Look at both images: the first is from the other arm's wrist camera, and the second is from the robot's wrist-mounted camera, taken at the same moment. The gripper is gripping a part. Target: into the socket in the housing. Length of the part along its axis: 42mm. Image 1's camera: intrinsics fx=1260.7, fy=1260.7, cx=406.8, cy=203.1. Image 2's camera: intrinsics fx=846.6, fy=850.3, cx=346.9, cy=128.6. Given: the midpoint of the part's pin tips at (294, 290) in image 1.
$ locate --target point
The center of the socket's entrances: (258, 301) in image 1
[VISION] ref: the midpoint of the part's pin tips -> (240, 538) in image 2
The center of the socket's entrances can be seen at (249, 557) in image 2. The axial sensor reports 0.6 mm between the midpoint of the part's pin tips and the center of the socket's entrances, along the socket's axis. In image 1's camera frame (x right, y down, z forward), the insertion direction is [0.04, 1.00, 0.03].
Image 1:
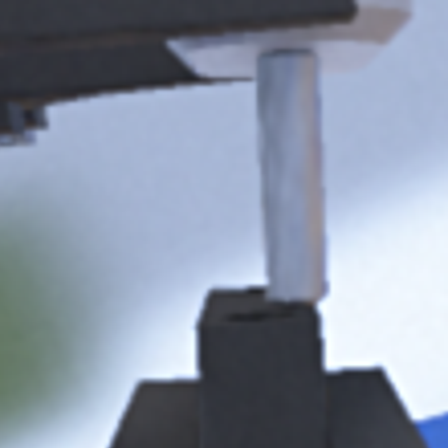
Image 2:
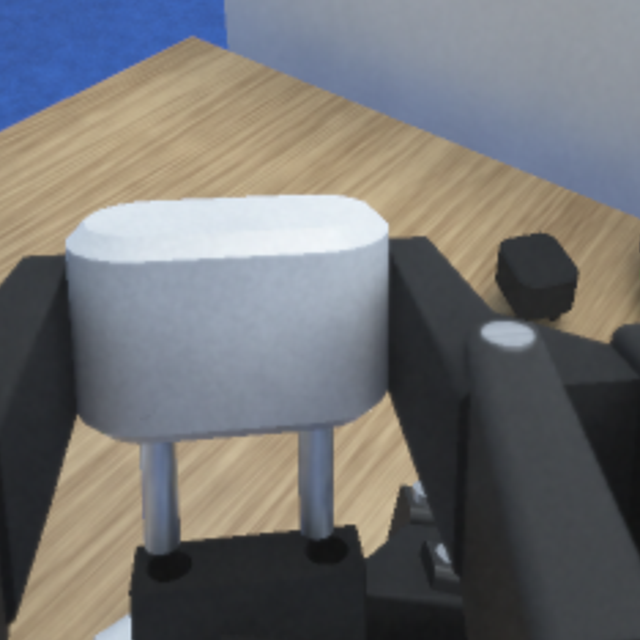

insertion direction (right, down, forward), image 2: [0.00, 0.98, 0.19]
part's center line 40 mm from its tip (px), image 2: (231, 228)
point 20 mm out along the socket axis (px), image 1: (246, 42)
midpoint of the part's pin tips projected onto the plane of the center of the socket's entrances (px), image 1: (294, 298)
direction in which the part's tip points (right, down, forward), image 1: [0.04, 1.00, 0.03]
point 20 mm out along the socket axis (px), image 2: (244, 405)
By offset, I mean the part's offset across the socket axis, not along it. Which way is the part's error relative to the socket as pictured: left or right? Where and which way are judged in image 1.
Right
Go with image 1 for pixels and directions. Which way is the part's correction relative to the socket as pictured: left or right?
Left
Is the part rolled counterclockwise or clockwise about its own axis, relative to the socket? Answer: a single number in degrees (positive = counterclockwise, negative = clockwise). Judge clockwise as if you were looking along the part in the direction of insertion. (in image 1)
0
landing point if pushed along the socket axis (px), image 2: (240, 543)
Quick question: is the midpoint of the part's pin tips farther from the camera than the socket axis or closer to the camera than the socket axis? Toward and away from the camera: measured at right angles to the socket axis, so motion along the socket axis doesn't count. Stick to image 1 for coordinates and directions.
farther
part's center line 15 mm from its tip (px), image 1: (285, 99)
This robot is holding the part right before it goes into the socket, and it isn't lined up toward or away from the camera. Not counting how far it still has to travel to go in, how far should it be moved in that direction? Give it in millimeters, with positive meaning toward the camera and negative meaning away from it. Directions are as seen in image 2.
+3 mm
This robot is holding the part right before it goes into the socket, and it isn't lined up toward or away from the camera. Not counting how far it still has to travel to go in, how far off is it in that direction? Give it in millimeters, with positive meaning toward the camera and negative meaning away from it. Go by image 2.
-3 mm
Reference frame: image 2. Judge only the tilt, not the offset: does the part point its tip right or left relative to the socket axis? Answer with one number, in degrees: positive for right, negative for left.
0
